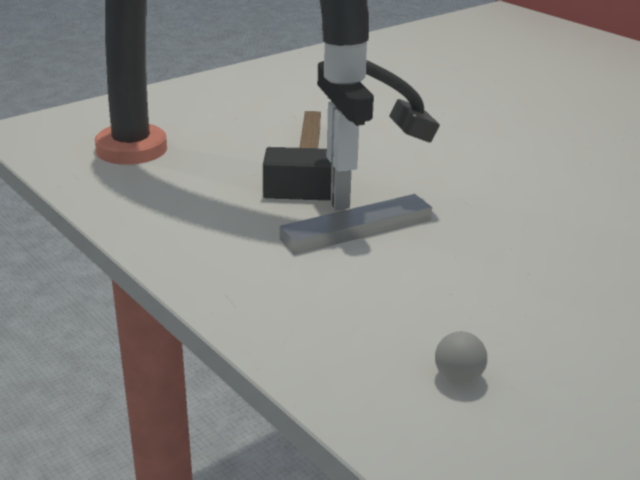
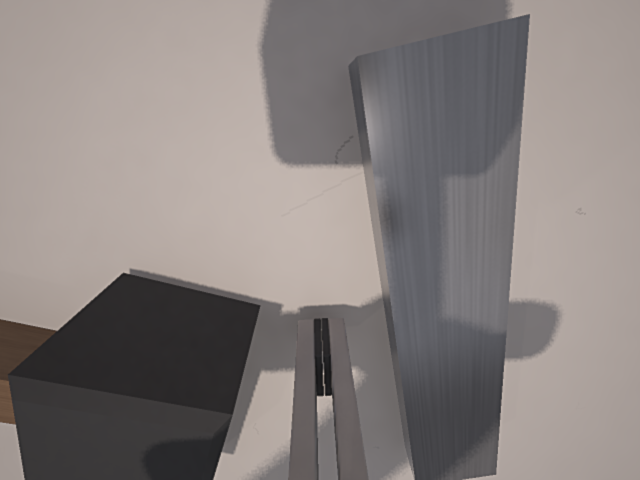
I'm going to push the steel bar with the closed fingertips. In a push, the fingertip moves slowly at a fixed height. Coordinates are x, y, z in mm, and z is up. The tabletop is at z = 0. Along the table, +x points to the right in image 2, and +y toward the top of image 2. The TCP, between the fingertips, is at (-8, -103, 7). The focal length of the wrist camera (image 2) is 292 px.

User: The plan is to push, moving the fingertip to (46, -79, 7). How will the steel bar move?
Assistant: It slides, and turns clockwise by about 20° (seen from above).

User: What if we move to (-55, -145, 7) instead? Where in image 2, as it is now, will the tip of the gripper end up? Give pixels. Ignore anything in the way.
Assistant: (211, 416)
